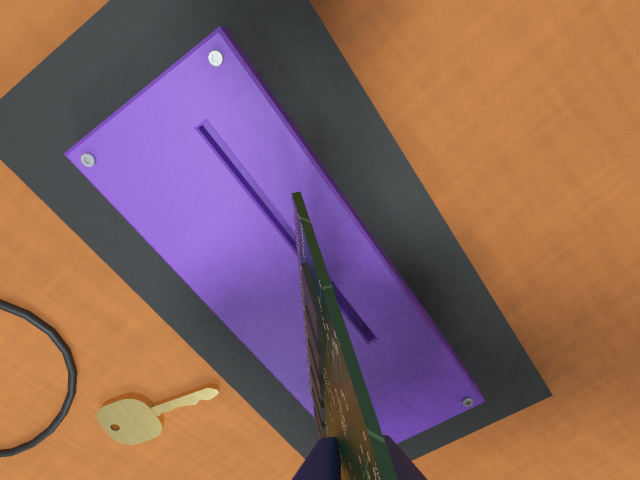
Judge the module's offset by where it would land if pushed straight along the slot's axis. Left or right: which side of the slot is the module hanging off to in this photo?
right
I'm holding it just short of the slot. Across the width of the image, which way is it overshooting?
To the right.
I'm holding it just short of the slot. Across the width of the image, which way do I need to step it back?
To the left.
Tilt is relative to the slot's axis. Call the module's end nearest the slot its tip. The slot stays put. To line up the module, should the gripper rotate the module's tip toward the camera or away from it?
Rotate the tip 23.8° away from the camera.
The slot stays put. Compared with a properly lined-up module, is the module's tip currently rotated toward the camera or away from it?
The tip is rotated 23.8° toward the camera.
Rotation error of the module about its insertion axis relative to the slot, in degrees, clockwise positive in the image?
+30.1
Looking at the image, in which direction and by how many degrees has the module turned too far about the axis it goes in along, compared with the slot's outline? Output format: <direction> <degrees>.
clockwise 30.1
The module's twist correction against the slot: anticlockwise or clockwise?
The twist correction is anticlockwise.
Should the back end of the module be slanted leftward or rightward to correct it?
It should be slanted leftward.
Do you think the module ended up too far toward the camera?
No
